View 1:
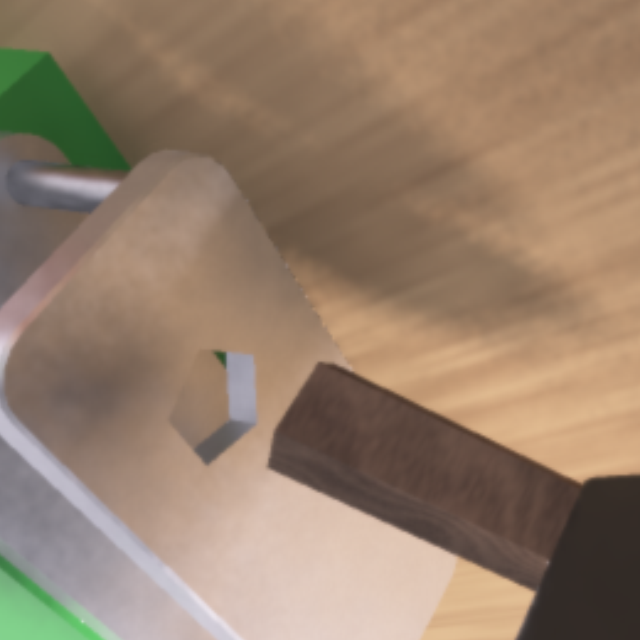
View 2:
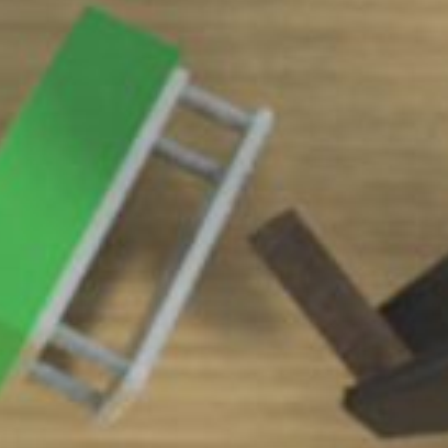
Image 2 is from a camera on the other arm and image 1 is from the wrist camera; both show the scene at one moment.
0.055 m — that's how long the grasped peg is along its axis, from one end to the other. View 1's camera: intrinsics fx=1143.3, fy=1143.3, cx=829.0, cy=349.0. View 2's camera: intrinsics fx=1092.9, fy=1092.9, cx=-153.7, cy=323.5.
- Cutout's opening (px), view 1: (218, 403)
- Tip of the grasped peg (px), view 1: (300, 409)
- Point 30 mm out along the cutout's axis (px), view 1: (462, 443)
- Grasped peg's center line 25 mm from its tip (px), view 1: (517, 512)
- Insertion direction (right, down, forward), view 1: [-0.97, -0.13, 0.22]
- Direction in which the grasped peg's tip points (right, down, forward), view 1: [-0.87, -0.46, -0.18]
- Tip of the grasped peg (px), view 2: (269, 225)
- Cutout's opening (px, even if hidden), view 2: (219, 211)
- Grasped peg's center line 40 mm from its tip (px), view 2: (376, 358)
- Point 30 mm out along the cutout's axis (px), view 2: (333, 268)
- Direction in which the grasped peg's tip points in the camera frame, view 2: [-0.49, -0.81, 0.33]
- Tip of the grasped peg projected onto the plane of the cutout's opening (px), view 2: (224, 202)
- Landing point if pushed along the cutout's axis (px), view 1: (203, 393)
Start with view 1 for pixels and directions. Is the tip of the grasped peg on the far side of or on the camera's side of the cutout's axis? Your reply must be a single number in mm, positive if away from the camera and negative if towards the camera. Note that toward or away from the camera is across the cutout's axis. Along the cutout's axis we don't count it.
-2.5
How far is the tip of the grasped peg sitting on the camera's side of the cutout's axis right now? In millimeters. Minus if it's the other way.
2.5
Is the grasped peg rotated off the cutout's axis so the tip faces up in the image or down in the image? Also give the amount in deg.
Up, 17°
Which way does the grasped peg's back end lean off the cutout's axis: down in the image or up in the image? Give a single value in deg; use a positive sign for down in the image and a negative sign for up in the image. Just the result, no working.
17
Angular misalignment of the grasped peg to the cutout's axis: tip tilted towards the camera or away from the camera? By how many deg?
Towards, 26°
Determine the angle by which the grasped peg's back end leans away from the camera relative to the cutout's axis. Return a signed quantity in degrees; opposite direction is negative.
26
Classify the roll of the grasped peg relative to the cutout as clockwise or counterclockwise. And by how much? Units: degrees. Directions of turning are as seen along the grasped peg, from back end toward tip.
Clockwise, 4°
